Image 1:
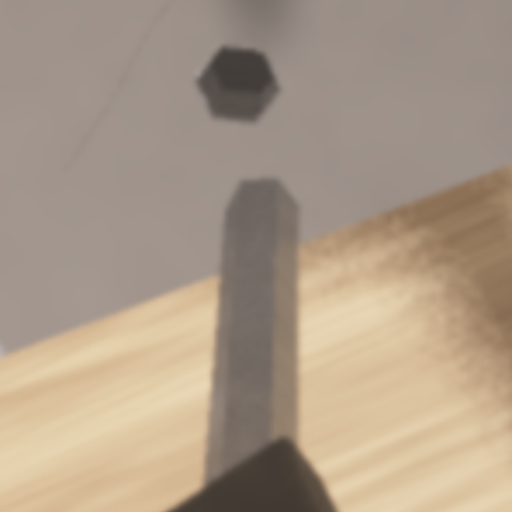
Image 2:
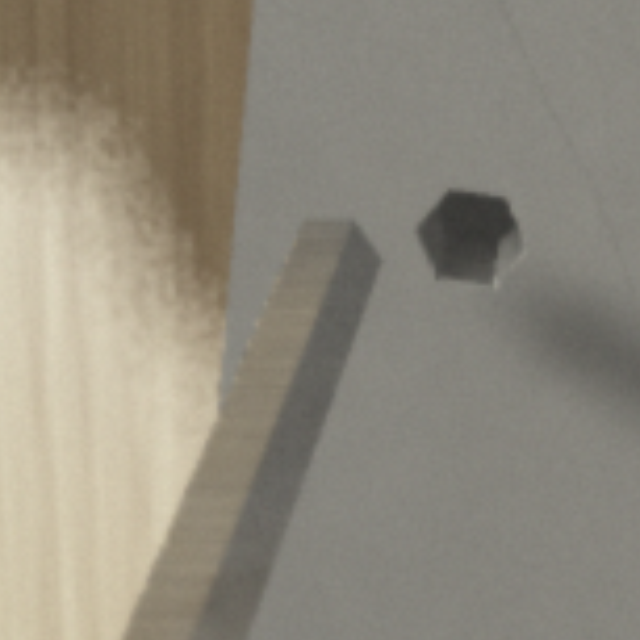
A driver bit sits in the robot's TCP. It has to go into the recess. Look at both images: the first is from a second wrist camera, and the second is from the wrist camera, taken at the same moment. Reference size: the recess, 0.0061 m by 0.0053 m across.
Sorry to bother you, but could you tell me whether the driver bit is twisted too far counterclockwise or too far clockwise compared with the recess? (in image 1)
Counterclockwise

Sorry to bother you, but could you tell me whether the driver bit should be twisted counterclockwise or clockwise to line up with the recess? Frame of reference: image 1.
Clockwise

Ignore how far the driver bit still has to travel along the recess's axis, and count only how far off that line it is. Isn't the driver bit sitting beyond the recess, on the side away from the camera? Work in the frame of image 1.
Yes

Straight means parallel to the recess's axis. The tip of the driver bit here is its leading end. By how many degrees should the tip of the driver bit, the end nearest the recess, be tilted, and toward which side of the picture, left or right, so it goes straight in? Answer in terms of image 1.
4° to the right

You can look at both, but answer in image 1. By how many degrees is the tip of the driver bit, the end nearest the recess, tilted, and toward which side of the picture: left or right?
4° to the left

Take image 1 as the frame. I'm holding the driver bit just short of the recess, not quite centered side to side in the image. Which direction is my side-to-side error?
Rightward.

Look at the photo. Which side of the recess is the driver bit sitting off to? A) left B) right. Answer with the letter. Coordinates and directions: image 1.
B
